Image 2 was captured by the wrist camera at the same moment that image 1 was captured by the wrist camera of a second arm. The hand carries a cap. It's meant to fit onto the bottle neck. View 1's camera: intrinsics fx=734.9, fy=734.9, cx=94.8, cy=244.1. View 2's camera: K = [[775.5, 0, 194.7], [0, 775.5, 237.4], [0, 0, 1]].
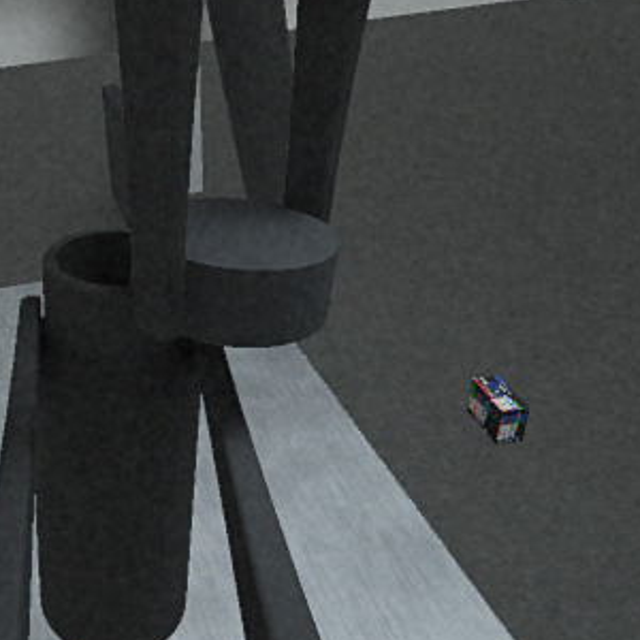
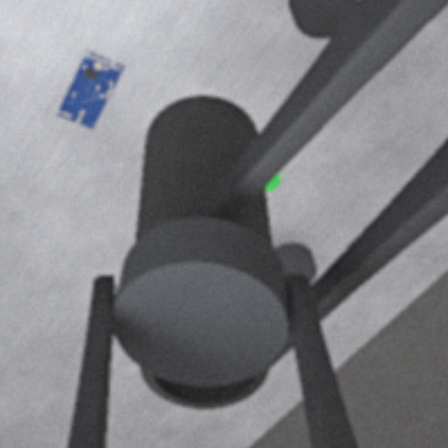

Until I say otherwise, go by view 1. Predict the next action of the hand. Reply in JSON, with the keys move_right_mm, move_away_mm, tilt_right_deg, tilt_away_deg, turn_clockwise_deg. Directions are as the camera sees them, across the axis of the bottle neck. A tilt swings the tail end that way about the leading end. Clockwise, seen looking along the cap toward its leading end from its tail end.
{"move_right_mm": -23.3, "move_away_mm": 19.9, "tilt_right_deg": -2, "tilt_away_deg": -3, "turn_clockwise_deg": 0}
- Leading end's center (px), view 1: (228, 300)
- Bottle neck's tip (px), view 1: (116, 256)
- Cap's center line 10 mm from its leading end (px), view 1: (233, 252)
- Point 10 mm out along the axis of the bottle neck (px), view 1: (116, 214)
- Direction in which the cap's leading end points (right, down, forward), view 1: [-0.03, 0.93, 0.38]
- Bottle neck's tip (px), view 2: (204, 369)
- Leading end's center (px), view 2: (203, 281)
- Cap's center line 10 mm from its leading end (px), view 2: (200, 313)
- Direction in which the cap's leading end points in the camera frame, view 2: [0.06, -0.63, 0.77]
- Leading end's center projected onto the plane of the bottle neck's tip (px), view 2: (203, 276)
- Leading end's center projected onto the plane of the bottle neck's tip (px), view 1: (227, 307)

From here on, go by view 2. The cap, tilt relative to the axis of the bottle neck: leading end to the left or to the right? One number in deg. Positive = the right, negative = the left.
3.6
